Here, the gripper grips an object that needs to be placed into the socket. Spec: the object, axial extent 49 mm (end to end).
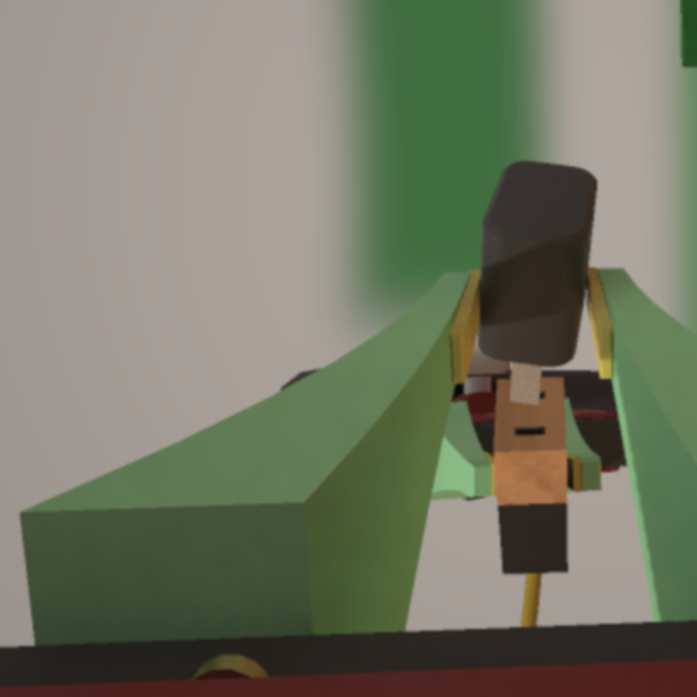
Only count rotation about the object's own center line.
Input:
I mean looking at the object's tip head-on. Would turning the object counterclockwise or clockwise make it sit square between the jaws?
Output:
clockwise

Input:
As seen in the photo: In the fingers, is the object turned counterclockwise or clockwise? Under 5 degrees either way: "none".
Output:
clockwise
